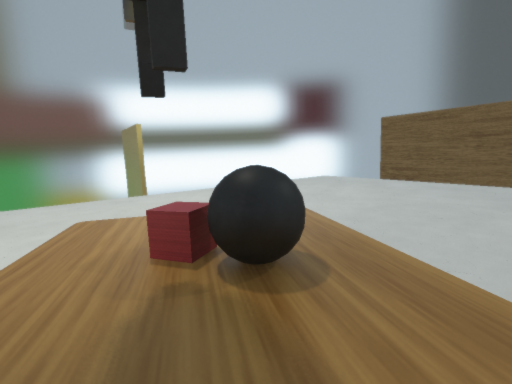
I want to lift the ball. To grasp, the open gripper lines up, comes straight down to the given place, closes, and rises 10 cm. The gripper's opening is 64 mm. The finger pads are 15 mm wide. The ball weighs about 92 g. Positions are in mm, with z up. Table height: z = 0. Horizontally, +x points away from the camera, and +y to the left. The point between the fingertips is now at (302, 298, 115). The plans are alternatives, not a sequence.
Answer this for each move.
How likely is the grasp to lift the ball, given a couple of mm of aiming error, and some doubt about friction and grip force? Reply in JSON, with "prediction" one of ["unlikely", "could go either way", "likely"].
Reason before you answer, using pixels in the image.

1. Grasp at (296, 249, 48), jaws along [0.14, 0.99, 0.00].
Open fingertips: (197, 200) and (305, 199)
Their height above the table: 48 mm
Way in: clear.
The fingers overlap it by 12 mm from their tips.
They meet a corner or a slope.
That's too steep for friction to hold.
Answer: {"prediction": "unlikely"}

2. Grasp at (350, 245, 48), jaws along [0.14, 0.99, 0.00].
Open fingertips: (216, 188) and (299, 186)
Their height above the table: 48 mm
Way in: clear.
The fingers overlap it by 13 mm from their tips.
They meet a corner or a slope.
That's too steep for friction to hold.
Answer: {"prediction": "unlikely"}
